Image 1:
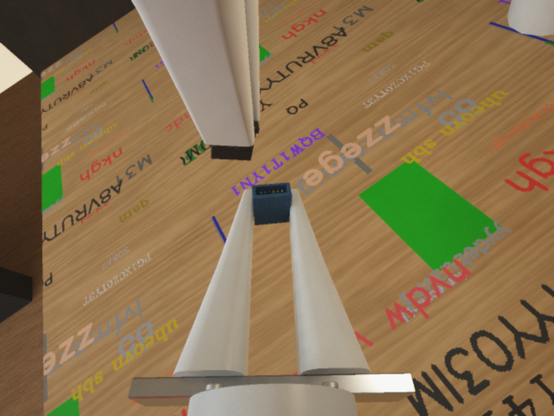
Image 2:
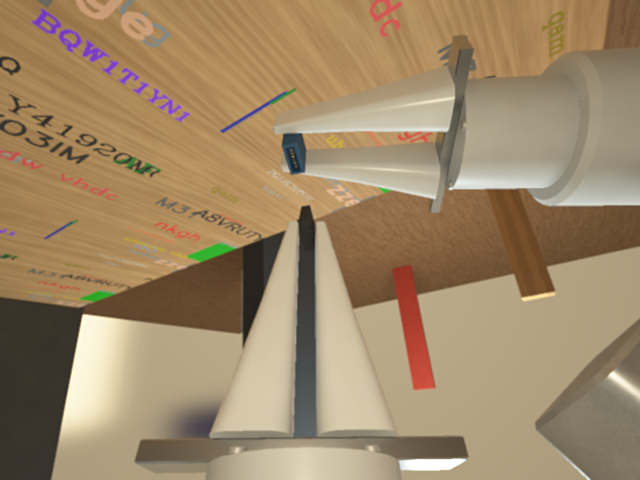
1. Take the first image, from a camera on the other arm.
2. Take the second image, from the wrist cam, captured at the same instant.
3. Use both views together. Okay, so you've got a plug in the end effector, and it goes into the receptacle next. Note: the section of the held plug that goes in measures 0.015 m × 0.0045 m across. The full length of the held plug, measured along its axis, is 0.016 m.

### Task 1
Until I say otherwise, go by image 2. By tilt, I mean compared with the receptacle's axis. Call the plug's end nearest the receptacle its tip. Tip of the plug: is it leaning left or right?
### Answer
Right.

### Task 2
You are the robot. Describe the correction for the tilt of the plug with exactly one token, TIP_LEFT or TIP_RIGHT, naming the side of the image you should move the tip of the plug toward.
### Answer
TIP_LEFT

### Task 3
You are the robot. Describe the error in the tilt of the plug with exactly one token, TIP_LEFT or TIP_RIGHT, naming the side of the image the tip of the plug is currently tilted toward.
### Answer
TIP_RIGHT

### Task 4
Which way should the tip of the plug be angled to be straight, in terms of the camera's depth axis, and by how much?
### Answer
Toward the camera, 10.1°

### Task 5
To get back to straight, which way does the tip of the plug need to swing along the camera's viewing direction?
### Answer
Toward the camera

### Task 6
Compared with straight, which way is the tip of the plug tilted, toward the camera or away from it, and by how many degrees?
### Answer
Away from the camera, 10.1°

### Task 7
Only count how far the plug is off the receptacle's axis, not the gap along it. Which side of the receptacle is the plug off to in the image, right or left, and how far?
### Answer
Right, 10 mm

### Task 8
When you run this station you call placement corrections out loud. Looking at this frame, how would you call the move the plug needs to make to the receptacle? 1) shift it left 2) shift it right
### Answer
1

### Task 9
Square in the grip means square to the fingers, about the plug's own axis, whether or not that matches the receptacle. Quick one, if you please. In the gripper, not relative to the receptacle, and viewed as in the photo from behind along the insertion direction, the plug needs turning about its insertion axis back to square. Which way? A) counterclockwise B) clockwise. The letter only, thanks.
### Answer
B

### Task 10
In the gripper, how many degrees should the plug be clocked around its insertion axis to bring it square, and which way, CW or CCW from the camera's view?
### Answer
14.0° CW

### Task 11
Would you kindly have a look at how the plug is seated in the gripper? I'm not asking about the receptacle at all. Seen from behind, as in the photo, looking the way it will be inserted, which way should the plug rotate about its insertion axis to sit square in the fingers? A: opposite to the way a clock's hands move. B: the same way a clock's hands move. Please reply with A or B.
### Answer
B

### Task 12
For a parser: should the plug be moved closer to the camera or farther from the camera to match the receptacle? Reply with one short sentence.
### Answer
It should be moved closer to the camera.

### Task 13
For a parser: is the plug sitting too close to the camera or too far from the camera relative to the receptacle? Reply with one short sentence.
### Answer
It is too far from the camera.
